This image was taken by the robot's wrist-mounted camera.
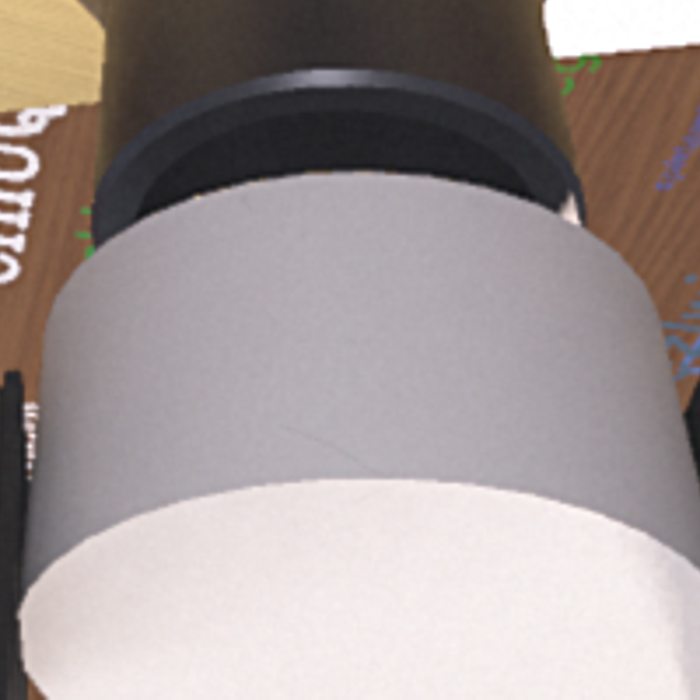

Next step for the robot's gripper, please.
It's lined up and straight, so guide it straight on.
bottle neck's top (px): x=335, y=242
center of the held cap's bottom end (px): x=346, y=360
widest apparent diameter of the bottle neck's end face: 476 px
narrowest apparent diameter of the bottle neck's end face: 287 px
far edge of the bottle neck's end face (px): x=344, y=372
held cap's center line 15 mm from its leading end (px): x=363, y=608
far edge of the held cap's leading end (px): x=356, y=510
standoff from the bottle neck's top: 9 mm
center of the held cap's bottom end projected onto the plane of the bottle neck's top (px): x=338, y=242
